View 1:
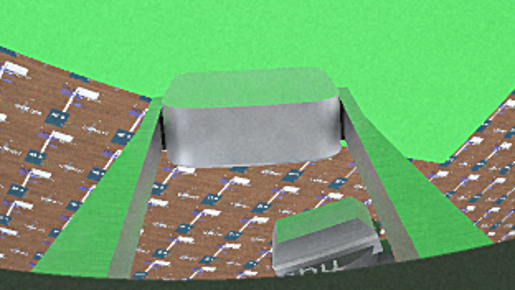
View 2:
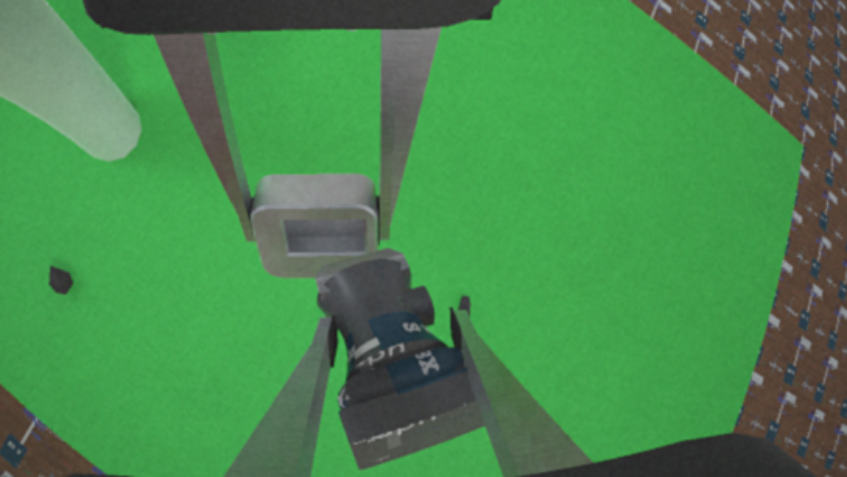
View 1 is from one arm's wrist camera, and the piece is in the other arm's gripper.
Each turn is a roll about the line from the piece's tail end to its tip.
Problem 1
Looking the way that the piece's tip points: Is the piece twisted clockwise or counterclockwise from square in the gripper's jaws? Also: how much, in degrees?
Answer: 0 degrees
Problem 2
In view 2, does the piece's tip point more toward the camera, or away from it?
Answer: away
